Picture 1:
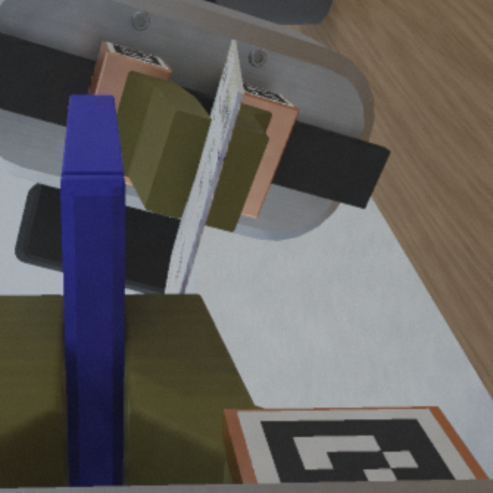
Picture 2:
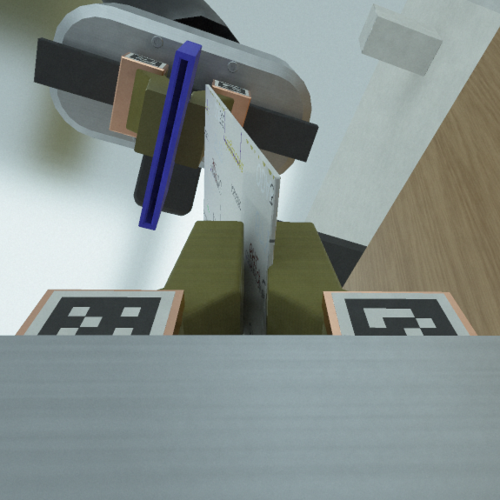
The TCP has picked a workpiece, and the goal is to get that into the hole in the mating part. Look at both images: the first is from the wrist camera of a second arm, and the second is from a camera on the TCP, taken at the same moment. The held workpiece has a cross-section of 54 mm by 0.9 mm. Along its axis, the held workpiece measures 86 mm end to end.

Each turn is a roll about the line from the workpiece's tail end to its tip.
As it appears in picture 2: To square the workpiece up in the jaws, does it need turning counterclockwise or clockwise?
Counterclockwise
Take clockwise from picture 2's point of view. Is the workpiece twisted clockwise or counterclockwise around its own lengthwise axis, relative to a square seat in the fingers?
Clockwise
